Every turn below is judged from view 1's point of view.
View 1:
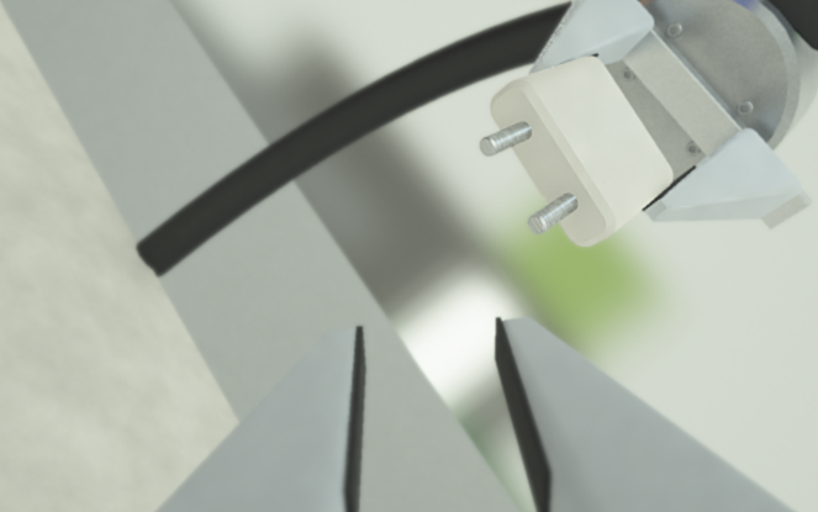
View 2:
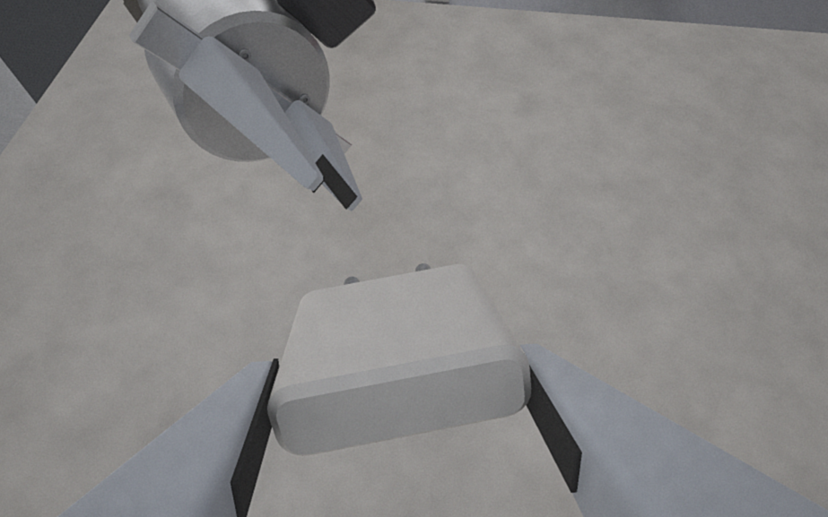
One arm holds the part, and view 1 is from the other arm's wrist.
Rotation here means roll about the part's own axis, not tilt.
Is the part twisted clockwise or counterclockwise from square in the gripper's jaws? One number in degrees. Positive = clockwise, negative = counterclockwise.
8.1

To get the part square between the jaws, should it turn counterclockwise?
yes
